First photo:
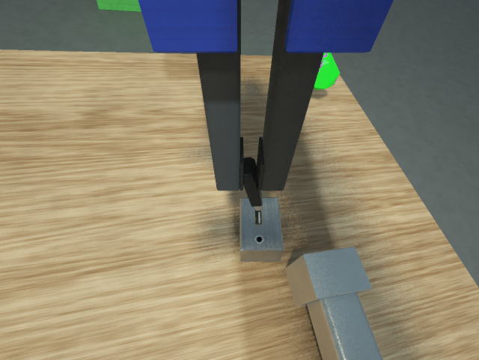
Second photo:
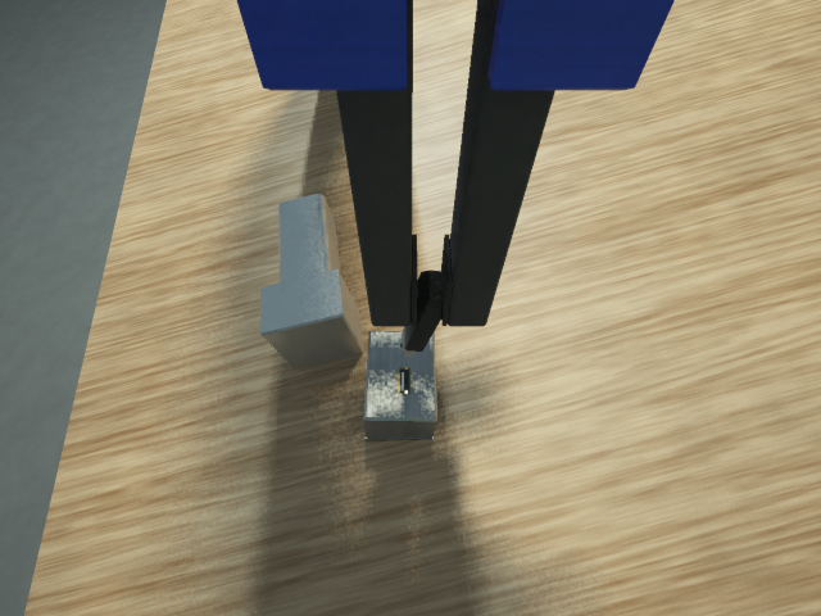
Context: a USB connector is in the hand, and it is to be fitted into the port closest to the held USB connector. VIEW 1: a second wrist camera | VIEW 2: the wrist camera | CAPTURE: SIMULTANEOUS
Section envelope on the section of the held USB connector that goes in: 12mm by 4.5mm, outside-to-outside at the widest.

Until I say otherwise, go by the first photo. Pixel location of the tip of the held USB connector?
(259, 203)

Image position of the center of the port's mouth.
(258, 217)

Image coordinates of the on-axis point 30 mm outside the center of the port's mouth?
(259, 199)

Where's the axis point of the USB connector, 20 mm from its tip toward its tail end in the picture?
(254, 188)

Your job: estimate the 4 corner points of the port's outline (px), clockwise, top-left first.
(255, 210), (260, 210), (261, 224), (255, 224)

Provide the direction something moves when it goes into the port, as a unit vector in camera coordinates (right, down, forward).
[0.05, 0.54, 0.84]

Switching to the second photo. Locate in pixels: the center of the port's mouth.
(404, 380)

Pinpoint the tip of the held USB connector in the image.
(407, 343)

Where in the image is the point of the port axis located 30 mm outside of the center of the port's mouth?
(407, 352)

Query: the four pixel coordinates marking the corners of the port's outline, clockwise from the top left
(399, 368), (409, 368), (409, 393), (399, 393)

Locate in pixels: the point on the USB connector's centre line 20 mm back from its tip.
(418, 320)

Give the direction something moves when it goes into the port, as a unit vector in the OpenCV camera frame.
[-0.05, 0.53, 0.85]

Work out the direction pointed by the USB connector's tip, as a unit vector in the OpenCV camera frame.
[-0.21, 0.50, 0.84]

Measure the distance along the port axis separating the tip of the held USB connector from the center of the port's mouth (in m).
0.0316

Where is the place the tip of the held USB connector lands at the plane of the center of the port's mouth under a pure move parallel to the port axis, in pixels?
(404, 374)

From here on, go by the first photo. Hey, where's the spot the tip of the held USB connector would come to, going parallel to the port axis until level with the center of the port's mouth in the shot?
(258, 221)

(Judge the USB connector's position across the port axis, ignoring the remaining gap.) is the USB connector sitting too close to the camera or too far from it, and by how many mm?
too close to the camera, 3.4 mm

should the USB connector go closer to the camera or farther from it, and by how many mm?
farther from the camera, 3.4 mm

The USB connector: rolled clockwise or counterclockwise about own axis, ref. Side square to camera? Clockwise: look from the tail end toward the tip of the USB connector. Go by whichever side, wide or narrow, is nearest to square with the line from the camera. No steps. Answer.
Clockwise

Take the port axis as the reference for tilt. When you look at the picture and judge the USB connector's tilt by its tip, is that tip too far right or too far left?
The tip is too far right.

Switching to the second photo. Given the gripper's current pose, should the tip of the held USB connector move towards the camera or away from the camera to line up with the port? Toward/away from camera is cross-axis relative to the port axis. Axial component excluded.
Towards
